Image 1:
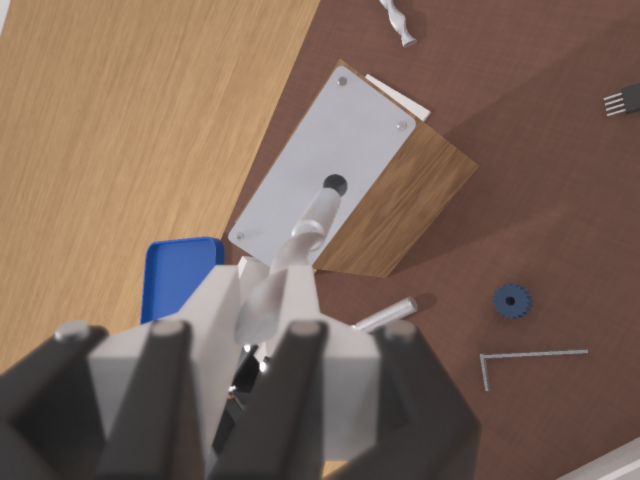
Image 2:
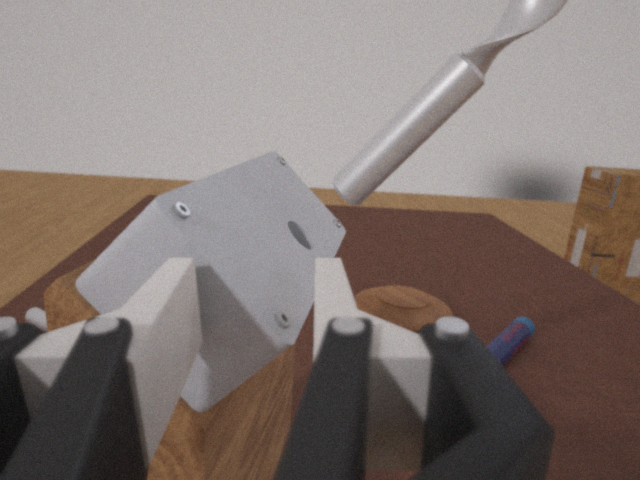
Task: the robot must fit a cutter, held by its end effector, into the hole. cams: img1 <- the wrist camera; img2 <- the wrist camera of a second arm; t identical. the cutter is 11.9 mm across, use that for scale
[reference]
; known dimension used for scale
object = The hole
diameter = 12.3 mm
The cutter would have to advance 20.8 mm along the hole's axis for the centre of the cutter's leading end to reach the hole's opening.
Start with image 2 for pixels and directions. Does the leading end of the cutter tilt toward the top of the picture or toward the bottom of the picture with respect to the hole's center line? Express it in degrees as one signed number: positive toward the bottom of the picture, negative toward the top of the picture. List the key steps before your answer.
Leading end at (344, 193)
50 mm back along its center line: (469, 68)
If it were straight, that would be at (477, 78)
The difference has a component of 12.2 px toward the top of the picture
At about 3.62 px/mm, that's 12.2 / 3.62 = 3.4 mm
Its tail end leans asin(3.4 / 50) = 4° that way, so its leading end points toward the bottom of the picture
=> 4

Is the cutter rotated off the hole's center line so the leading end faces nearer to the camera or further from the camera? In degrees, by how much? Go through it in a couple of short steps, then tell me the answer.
If it were straight, the cutter would be seen about 77° from end-on
It's seen about 75° from end-on
Its tail end leans 77 - 75 = 2° nearer to the camera, so its leading end points further from the camera
=> 2° further

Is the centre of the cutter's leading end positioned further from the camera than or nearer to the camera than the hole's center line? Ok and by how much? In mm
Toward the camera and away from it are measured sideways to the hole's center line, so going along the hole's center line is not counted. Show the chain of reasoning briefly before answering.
Image 2: leading end at (344, 193), hole at (300, 235)
Image 1: leading end at (328, 200), hole at (335, 186)
Let g be the gap along the axis, d the offset away from image 2's camera, and s the offset downward in image 2
s ≈ -1.0 mm
In image 2 it looks 18.6 mm out along the axis: 0.94 g + 0.34 d = 18.6
In image 1 it looks 6.5 mm out along the axis: 0.23 g - 0.84 d + 0.49 s = 6.5
Solving: g = 20.7 mm, d = -2.6 mm
=> 2.6 mm nearer
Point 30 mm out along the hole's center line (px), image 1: (332, 202)
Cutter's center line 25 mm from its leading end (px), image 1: (319, 215)
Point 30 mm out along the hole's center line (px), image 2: (369, 175)
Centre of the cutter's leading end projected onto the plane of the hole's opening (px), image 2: (296, 234)
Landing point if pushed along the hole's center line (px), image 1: (330, 189)

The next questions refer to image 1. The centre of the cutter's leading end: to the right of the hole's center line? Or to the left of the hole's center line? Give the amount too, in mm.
2.5 mm left

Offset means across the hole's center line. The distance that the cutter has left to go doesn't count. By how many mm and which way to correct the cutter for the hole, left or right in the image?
2.5 mm right
